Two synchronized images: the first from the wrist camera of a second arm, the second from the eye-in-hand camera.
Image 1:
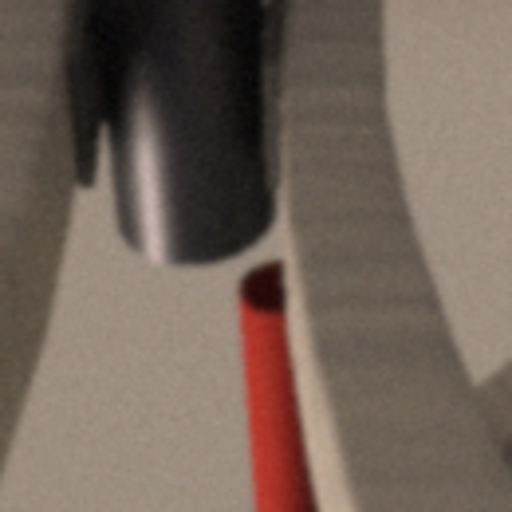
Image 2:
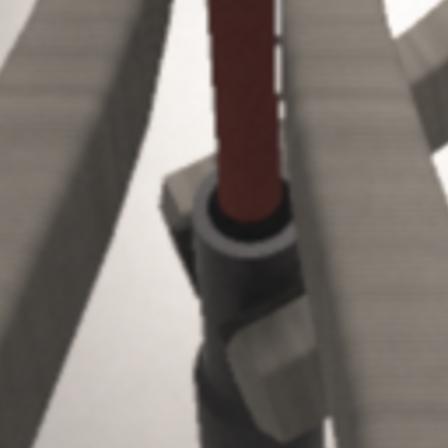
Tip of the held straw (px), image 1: (276, 287)
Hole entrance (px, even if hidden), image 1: (197, 210)
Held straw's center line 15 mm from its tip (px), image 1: (284, 409)
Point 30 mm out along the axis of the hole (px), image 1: (220, 462)
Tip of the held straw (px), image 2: (250, 193)
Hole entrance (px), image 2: (251, 205)
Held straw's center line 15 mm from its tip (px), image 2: (245, 104)
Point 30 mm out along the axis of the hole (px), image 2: (243, 31)
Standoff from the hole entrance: 11 mm
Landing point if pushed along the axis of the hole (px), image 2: (253, 254)
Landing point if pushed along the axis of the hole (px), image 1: (269, 189)

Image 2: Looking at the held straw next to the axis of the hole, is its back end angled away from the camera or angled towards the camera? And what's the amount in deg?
0 degrees

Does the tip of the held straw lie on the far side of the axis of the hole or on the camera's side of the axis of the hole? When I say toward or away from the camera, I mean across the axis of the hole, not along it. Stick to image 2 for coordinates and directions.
Camera's side

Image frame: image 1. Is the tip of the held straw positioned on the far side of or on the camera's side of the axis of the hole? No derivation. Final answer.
Far side

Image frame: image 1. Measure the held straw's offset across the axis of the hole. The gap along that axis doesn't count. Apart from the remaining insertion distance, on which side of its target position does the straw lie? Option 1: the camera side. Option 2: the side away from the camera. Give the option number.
2

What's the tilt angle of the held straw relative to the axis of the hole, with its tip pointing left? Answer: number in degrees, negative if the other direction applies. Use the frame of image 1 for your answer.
0

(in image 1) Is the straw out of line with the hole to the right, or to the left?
right

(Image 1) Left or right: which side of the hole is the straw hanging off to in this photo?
right
